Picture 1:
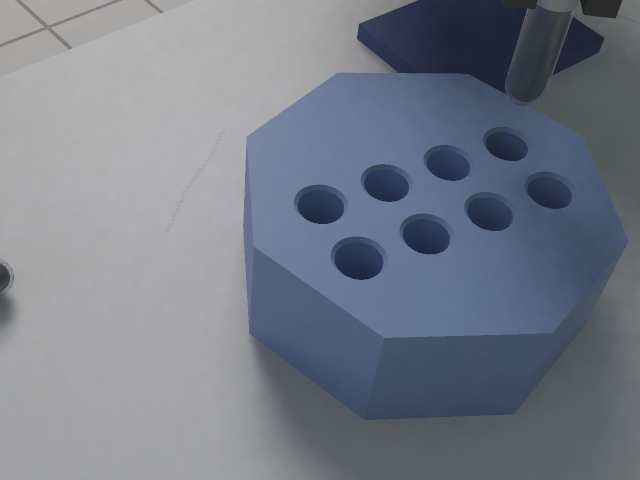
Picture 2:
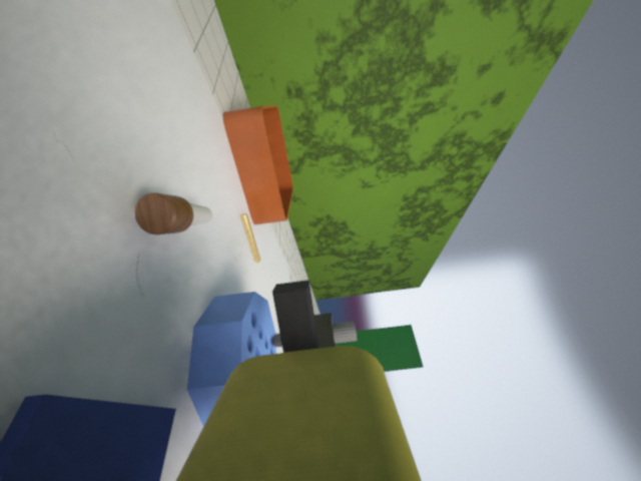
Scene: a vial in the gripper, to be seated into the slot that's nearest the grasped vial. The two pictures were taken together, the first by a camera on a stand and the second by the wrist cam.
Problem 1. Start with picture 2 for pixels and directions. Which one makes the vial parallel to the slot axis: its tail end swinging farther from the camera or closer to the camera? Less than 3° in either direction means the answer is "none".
none

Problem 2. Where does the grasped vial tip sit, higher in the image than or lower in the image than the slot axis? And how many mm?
Lower, 0.1 mm

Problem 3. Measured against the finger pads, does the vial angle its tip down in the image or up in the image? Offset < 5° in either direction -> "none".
none
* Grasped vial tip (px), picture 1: [521, 101]
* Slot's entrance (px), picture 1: [507, 143]
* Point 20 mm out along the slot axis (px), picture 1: [532, 68]
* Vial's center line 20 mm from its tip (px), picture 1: [547, 18]
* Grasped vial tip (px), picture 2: [270, 341]
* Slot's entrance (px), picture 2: [250, 343]
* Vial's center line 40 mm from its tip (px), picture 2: [338, 332]
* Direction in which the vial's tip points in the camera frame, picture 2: [-0.99, 0.13, 0.03]
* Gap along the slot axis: 11.5 mm
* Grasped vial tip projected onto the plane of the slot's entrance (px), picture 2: [250, 343]
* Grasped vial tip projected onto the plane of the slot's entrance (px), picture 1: [507, 143]

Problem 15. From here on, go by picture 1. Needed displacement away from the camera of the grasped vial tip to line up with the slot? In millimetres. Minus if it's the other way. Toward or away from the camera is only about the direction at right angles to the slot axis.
-0.2

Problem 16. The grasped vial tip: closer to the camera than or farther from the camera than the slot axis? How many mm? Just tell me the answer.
Farther, 0.2 mm
